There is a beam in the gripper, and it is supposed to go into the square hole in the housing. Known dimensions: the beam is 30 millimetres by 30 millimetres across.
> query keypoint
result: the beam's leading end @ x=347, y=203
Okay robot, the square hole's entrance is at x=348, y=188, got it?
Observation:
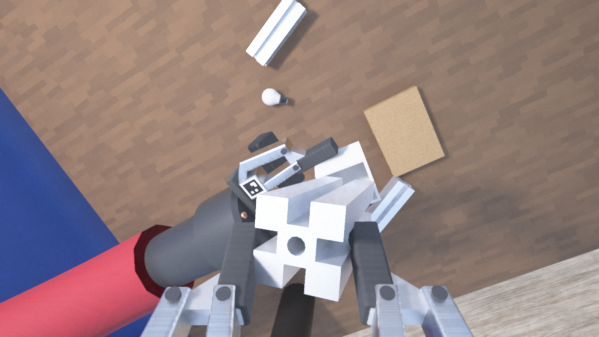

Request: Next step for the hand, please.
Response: Tilt the beam's tail end 11.4° right and 27.6° away from the camera, pivoting on its tip. Roll it 23.8° counterclockwise, as seen from its tail end. Shift the beam 3.0 mm right and 4.4 mm away from the camera. Then push it straight in.
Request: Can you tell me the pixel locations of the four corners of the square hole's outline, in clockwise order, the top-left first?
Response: x=319, y=178, x=363, y=161, x=377, y=198, x=335, y=213
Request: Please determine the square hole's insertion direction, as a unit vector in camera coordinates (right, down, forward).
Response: [0.03, -0.45, 0.89]
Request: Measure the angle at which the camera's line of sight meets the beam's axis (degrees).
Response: 13.5°
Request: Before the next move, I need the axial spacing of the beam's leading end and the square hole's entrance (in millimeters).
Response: 23.3 mm
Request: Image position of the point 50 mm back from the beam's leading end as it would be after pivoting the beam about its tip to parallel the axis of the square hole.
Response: x=359, y=263
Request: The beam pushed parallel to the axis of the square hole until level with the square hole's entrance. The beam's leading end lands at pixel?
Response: x=343, y=183
